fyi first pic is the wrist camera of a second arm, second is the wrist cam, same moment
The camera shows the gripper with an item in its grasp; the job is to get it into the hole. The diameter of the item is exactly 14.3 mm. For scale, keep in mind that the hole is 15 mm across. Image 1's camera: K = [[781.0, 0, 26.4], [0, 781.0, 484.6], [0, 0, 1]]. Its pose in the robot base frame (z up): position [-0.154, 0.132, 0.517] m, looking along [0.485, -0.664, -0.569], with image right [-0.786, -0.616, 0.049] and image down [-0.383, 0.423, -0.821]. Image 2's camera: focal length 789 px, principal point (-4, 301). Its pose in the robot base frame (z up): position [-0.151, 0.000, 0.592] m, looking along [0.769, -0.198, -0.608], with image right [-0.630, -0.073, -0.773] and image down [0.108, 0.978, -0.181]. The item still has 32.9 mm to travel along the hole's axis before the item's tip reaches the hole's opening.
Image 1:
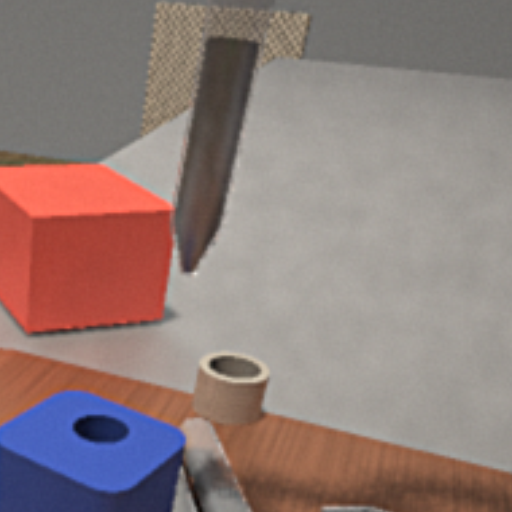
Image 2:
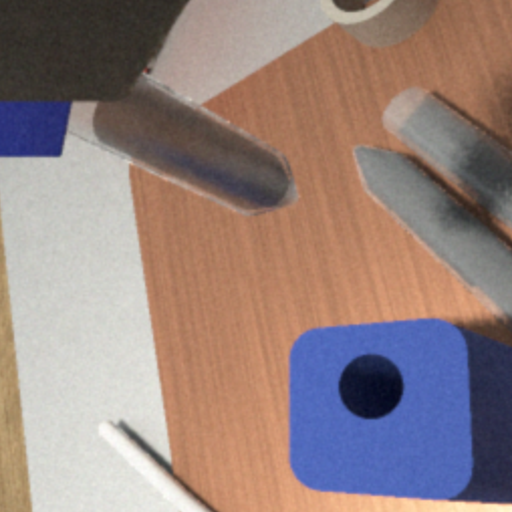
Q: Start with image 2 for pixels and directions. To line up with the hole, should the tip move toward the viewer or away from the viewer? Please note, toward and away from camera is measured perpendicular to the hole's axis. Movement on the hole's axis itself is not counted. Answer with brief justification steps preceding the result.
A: Image 2: tip at (290, 198), hole at (370, 386)
Image 1: tip at (186, 273), hole at (100, 428)
Let g be the gap along the axis, d the offset away from image 2's camera, and s the offset downward in image 2
s ≈ -32.6 mm
In image 2 it looks 22.9 mm out along the axis: 0.45 g + 0.88 d + 0.16 s = 22.9
In image 1 it looks 44.1 mm out along the axis: 0.87 g + 0.41 d - 0.29 s = 44.1
Solving: g = 32.6 mm, d = 15.3 mm
So: toward
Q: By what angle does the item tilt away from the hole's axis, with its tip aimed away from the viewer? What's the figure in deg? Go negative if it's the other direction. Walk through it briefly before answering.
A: If it were straight, the item would be seen about 36° from end-on
It's seen about 34° from end-on
Its back end leans 36 - 34 = 2° toward the viewer, so its tip points away from the viewer
So: 2
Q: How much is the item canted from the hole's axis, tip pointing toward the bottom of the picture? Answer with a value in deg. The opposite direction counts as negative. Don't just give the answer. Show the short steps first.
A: Tip at (290, 198)
50 mm back along its center line: (139, 120)
If it were straight, that would be at (132, 123)
The difference has a component of 4.3 px toward the top of the picture
At about 5.97 px/mm, that's 4.3 / 5.97 = 0.7 mm
Its back end leans asin(0.7 / 50) = 1° that way, so its tip points toward the bottom of the picture
So: 1
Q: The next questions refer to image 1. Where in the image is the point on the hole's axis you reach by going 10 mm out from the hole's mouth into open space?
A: (104, 395)
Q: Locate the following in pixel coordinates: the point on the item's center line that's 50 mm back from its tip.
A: (228, 65)
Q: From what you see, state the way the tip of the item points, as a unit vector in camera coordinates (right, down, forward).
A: [-0.07, 0.81, 0.58]
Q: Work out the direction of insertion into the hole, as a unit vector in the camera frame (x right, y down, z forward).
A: [-0.05, 0.82, 0.57]
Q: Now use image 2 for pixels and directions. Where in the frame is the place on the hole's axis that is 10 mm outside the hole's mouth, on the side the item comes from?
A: (348, 381)
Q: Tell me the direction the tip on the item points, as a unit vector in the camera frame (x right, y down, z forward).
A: [0.75, 0.19, 0.63]
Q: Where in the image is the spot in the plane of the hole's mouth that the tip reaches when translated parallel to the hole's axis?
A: (367, 234)
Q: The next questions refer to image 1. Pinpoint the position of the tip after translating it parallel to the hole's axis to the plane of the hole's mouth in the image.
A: (168, 382)
